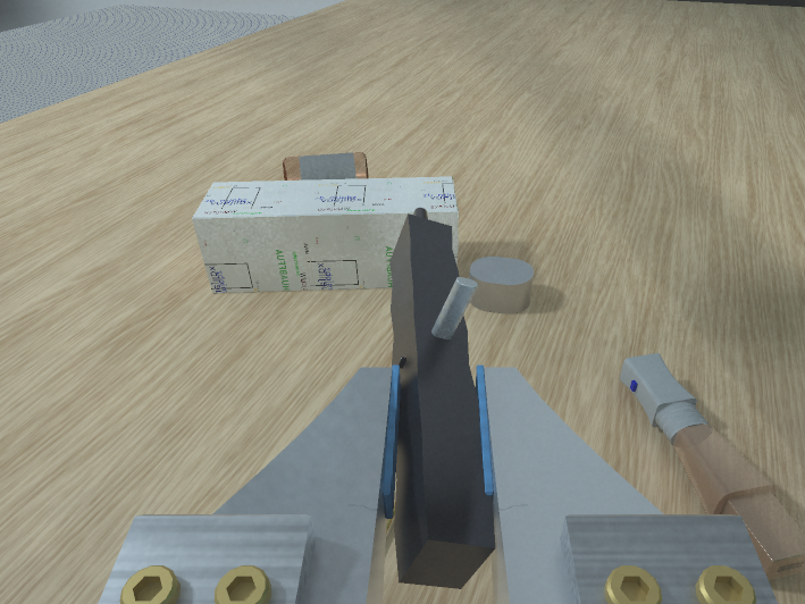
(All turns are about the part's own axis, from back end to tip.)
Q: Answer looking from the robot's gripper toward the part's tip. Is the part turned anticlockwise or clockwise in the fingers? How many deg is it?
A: Clockwise, 20°

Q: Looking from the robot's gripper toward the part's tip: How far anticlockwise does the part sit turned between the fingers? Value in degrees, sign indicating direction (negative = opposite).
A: -20

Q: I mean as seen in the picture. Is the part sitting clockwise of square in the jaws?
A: Yes

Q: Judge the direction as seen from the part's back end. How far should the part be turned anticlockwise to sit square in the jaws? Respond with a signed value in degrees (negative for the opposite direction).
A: 20

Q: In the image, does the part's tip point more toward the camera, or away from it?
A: Away
